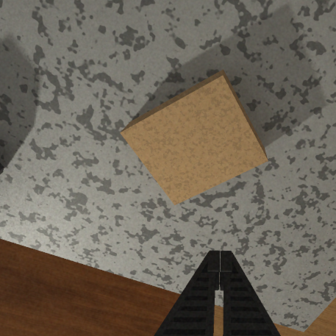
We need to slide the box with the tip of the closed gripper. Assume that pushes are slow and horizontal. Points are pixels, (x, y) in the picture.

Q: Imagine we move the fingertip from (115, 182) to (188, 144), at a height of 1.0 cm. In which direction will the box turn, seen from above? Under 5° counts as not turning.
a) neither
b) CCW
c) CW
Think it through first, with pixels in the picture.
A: In the picture, it goes mostly right.
The center of mass is at (197, 140).
The push's line passes through the center of mass.
Pushing right, through the center of mass, slides it with almost no turn.
Answer: a
